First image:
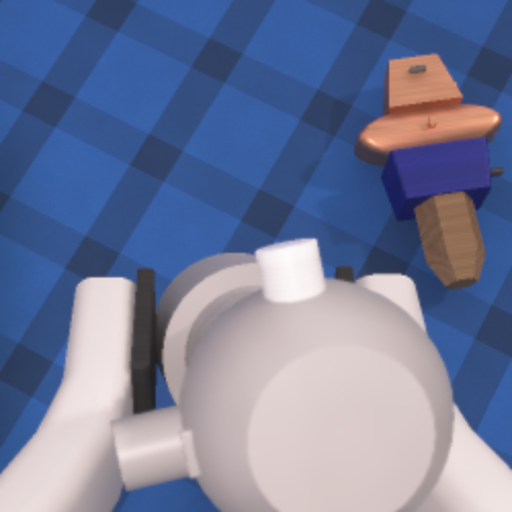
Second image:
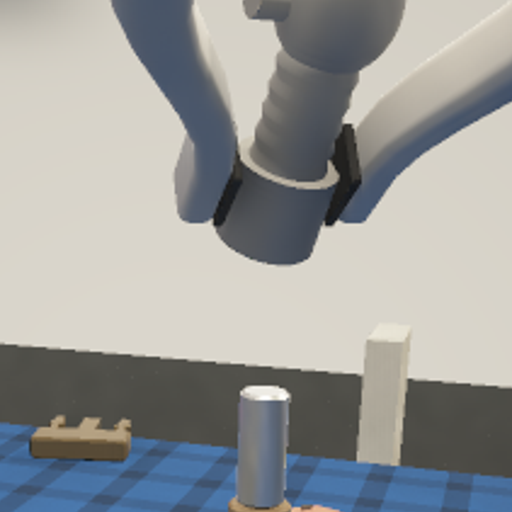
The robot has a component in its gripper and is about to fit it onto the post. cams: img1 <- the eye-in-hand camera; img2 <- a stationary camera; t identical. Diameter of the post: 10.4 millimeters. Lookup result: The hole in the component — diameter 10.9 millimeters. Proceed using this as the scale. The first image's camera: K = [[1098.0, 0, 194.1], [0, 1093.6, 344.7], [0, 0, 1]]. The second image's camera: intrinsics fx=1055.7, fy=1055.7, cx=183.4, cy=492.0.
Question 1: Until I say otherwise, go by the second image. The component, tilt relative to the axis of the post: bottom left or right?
Left
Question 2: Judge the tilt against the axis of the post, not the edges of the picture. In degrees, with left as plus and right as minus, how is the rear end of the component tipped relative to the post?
-14°
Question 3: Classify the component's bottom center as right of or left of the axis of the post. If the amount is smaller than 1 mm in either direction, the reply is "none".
Left
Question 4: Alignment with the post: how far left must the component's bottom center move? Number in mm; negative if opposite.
-1.7
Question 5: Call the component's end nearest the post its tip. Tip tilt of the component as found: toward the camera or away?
As found, the tip is tilted 23° away from the camera.
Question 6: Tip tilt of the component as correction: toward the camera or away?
As correction, the tip should be tilted 23° toward the camera.
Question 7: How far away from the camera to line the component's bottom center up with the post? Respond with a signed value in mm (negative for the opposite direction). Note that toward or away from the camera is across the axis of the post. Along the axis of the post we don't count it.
0.6
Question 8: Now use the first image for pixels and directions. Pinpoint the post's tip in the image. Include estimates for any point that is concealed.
(240, 393)
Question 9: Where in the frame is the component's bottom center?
(232, 333)
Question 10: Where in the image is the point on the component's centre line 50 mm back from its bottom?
(325, 424)
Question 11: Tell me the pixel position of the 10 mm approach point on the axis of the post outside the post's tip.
(242, 376)
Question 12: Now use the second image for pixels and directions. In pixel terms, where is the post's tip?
(265, 390)
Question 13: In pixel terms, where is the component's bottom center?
(263, 237)
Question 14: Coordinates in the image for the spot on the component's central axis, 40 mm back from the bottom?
(327, 36)
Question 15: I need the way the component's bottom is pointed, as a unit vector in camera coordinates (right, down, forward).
[-0.23, 0.71, 0.66]
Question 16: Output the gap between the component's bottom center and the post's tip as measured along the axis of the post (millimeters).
31.1 mm
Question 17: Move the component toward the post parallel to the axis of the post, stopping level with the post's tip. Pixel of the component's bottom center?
(256, 390)
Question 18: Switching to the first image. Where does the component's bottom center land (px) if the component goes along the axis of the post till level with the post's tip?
(228, 393)
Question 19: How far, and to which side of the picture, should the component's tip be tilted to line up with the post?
7° to the right
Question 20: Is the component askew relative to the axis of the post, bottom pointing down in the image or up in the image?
Up
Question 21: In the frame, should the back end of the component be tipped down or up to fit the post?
up
